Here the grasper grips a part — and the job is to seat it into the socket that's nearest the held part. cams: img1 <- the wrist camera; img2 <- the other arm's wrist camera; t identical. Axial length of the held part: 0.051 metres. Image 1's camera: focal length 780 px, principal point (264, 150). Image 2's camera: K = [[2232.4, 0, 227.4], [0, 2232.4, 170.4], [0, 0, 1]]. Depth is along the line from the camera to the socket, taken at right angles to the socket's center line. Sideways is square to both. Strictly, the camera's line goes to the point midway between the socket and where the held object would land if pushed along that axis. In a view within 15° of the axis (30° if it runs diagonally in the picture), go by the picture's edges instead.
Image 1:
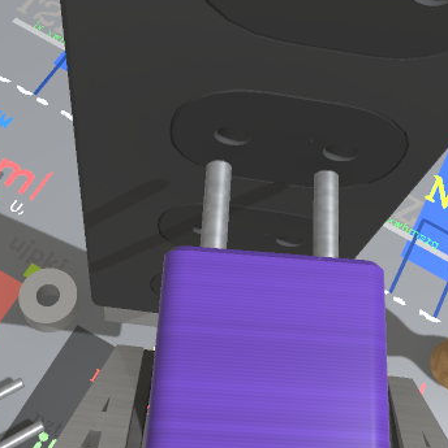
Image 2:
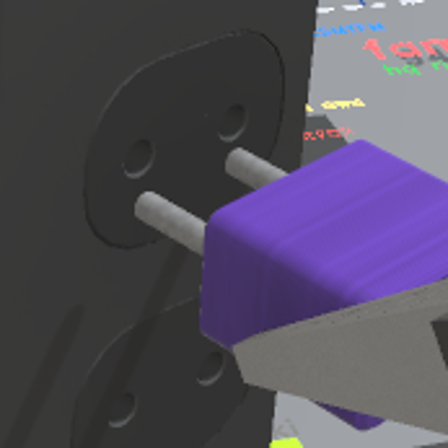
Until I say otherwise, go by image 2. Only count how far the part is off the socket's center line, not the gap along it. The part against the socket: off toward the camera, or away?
away
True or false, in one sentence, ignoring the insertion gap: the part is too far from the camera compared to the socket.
True, it is too far from the camera.
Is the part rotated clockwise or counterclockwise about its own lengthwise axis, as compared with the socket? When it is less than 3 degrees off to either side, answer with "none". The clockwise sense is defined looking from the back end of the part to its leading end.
none
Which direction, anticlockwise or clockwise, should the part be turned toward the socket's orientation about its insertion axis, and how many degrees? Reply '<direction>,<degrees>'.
clockwise,2
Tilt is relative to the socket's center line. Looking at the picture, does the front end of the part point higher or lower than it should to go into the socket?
lower
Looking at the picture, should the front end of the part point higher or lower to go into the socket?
higher
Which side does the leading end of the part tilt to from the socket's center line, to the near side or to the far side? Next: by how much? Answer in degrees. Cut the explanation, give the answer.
Near side, 2 degrees
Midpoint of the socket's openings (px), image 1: (287, 144)
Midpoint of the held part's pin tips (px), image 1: (273, 169)
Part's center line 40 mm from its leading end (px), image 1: (264, 404)
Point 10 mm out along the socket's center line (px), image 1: (283, 197)
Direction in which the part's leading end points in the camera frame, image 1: [0.04, -0.89, 0.45]
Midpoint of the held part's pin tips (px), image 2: (188, 181)
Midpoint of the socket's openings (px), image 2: (187, 140)
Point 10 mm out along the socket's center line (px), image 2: (233, 167)
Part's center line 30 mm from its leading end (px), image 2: (337, 265)
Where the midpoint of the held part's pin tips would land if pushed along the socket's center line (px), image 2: (178, 175)
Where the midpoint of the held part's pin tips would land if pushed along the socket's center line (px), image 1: (274, 157)
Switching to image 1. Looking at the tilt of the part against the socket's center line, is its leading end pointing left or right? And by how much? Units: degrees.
Left, 3 degrees
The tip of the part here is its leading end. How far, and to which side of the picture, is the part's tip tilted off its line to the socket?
3° to the left
